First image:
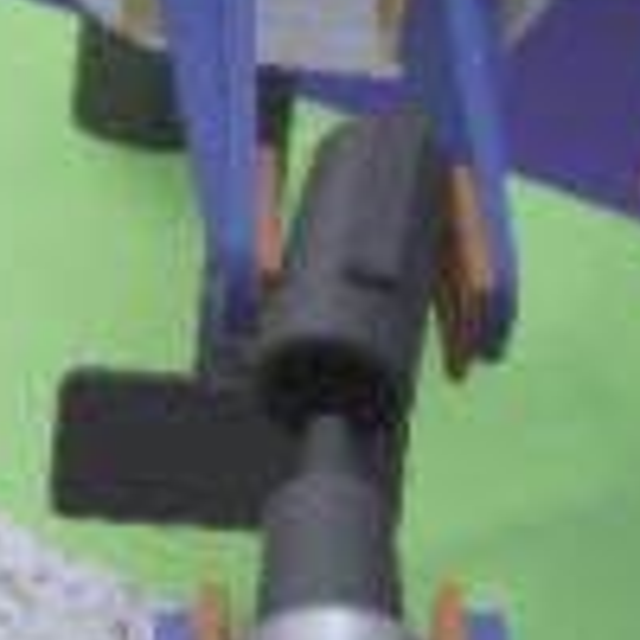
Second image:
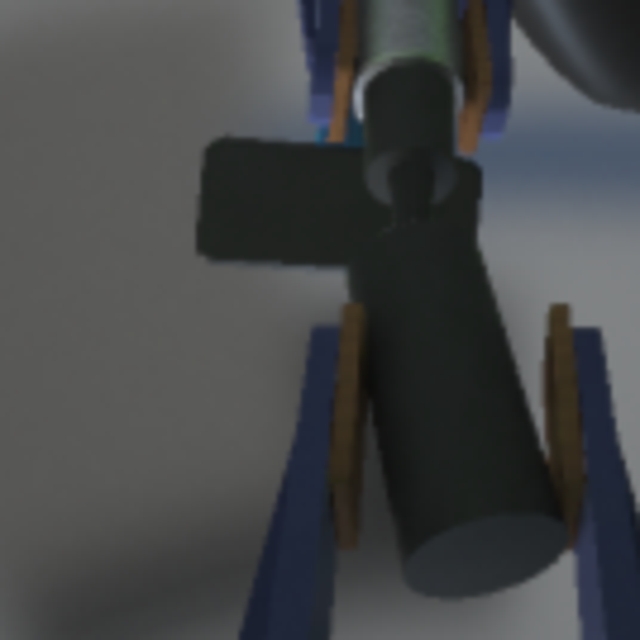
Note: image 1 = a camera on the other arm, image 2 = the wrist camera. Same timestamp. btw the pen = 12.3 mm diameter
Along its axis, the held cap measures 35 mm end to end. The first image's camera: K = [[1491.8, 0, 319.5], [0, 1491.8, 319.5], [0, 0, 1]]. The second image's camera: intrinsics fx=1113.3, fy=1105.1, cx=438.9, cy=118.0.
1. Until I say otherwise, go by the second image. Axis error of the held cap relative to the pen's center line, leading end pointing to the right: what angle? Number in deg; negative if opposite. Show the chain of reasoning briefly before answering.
Leading end at [413, 265]
30 mm back along its center line: [473, 505]
If it were straight, that would be at [421, 510]
The difference has a component of 52.8 px to the right
At about 10.58 px/mm, that's 52.8 / 10.58 = 5.0 mm
Its rear end leans asin(5.0 / 30) = 10° that way, so its leading end points to the left
Final answer: -10
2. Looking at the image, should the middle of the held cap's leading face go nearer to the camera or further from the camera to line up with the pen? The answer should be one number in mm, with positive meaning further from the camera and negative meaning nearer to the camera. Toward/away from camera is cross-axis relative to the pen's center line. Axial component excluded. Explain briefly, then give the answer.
Leading end at [413, 265], pen at [413, 239]
Gap along the axis ≈ 3.9 mm
Pushed straight on, it lands at [412, 239]
Its miss has a component of 0.6 px further from the camera
Scale that way ≈ 5.62 px/mm
Offset = 0.6 / 5.62 = 0.1 mm
Final answer: -0.1
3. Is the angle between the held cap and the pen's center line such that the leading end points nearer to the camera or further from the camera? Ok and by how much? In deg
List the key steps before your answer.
If it were straight, the held cap would be seen about 50° from end-on
It's seen about 51° from end-on
Its rear end leans 51 - 50 = 1° further from the camera, so its leading end points nearer to the camera
Final answer: 1° nearer
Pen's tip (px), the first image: [328, 430]
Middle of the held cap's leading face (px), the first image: [328, 398]
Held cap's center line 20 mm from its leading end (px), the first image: [360, 263]
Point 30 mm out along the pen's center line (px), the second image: [420, 472]
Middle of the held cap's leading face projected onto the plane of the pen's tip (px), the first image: [328, 429]
